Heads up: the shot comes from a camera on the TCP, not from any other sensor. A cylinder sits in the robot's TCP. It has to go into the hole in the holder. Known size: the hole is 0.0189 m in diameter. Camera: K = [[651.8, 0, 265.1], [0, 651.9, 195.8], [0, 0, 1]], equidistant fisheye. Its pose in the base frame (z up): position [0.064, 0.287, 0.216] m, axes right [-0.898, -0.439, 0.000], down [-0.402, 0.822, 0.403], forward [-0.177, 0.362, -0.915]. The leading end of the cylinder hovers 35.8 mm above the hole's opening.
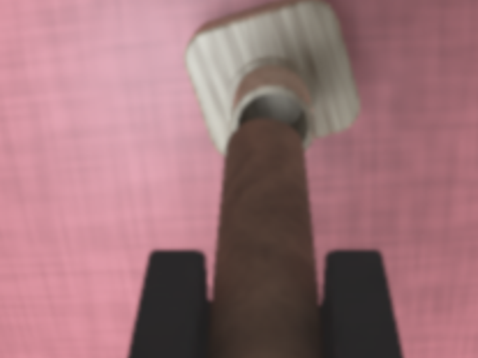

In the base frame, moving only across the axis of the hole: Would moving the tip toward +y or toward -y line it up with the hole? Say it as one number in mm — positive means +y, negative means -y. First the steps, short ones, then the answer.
Move to the right ≈ 1.9 mm, along [-0.89, -0.45, 0.00]
Move further from the camera ≈ 5.6 mm, along [-0.45, 0.89, 0.00]
y: 1.9 × -0.45 + 5.6 × 0.89 = 4.1 mm
So: 4.1

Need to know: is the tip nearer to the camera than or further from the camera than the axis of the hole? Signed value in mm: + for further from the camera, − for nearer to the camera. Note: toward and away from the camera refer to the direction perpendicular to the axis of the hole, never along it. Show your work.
Tip at (264, 153), hole at (272, 127)
Gap along the axis ≈ 35.8 mm
Pushed straight in, it lands at (265, 107)
Its miss has a component of 20.4 px nearer to the camera
Scale that way ≈ 3.62 px/mm
Offset = 20.4 / 3.62 = 5.6 mm
So: -5.6

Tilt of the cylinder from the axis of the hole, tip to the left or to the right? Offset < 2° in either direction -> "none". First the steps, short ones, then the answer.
Tip at (264, 153)
50 mm back along its center line: (265, 324)
If it were straight, that would be at (264, 275)
The difference has a component of 0.3 px to the left
At about 6.92 px/mm, that's 0.3 / 6.92 = 0.0 mm
Its tail end leans asin(0.0 / 50) = 0° that way
So: none

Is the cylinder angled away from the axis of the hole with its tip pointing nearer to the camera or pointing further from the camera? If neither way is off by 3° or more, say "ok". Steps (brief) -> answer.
If it were straight, the cylinder would be seen about 20° from end-on
It's seen about 30° from end-on
Its tail end leans 30 - 20 = 10° further from the camera, so its tip points nearer to the camera
So: nearer

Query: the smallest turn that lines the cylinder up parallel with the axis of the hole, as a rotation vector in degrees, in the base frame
[9, 5, 0]

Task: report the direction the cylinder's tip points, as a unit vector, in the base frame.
[0.08, -0.16, -0.98]
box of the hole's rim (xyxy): [237, 93, 307, 160]
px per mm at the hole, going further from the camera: 3.6
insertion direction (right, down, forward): [0.00, -0.40, 0.92]
